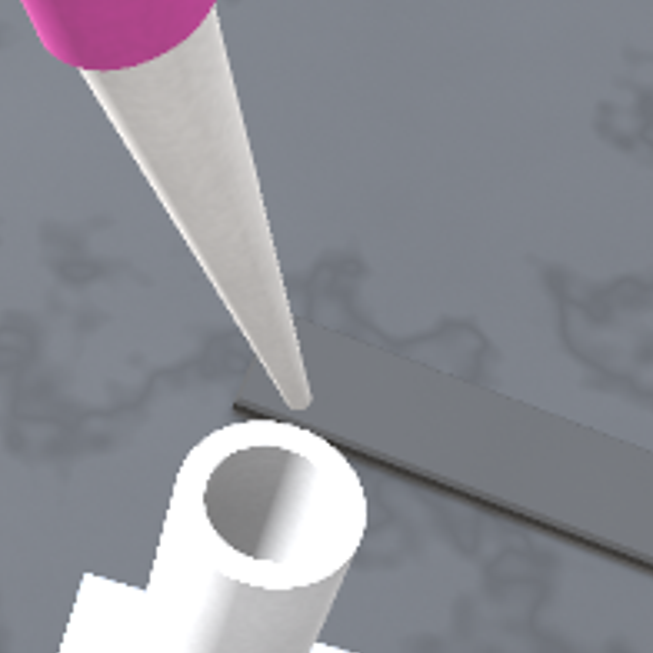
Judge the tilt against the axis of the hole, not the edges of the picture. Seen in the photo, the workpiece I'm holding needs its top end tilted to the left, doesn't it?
No
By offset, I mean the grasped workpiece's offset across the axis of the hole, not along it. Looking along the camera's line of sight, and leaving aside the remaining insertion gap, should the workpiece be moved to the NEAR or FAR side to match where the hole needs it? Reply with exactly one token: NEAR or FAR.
NEAR
